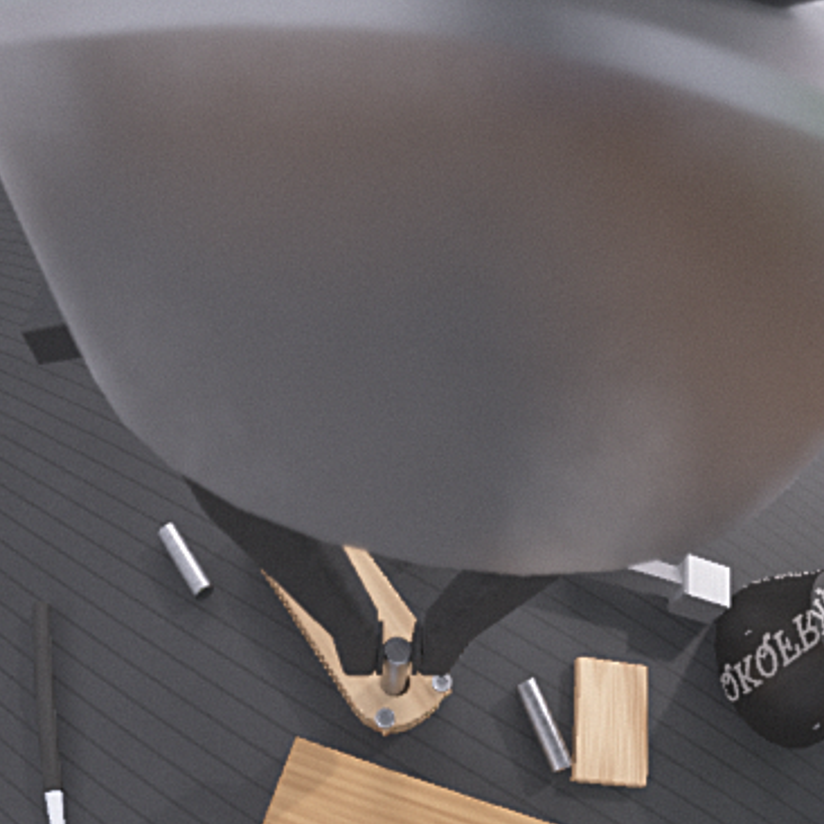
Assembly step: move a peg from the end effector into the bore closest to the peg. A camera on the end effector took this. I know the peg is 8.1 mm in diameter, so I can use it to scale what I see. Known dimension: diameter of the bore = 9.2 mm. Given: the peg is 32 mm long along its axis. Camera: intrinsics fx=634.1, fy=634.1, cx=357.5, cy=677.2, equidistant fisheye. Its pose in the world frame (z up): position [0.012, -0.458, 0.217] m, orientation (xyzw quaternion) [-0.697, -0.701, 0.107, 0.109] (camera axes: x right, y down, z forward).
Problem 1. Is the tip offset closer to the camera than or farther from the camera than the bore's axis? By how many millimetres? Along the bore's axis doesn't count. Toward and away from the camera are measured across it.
1 mm closer
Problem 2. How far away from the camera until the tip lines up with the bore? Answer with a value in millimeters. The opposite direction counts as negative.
1
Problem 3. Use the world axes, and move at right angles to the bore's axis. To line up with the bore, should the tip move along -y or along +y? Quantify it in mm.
1 mm +y
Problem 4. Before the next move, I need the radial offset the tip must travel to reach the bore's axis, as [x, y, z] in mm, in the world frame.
[-0.4, 1.3, 0.0]
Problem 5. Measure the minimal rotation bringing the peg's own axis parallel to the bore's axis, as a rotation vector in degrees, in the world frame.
[0, -1, 0]
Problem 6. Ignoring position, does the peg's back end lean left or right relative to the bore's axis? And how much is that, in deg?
0°
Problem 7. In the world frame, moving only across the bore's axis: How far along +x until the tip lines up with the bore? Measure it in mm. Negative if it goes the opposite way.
0
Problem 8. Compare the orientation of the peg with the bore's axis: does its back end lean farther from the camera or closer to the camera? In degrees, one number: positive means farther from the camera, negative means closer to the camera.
-1
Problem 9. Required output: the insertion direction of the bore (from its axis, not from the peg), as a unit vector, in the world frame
[0.00, 0.00, -1.00]
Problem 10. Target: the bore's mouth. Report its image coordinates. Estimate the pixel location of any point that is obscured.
(395, 682)
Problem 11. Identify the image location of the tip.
(391, 682)
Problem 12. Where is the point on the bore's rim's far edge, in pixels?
(398, 668)
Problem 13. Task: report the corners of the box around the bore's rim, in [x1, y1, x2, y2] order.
[381, 668, 410, 696]
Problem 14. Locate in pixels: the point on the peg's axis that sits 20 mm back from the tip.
(395, 663)
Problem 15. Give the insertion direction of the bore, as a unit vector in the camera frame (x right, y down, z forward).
[0.00, 0.30, 0.95]
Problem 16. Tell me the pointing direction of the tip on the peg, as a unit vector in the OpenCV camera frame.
[0.00, 0.28, 0.96]
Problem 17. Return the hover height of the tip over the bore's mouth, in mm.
1
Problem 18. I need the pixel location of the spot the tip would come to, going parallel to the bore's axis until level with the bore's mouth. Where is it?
(391, 683)
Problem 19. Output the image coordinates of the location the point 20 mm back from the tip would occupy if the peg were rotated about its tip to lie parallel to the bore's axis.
(395, 661)
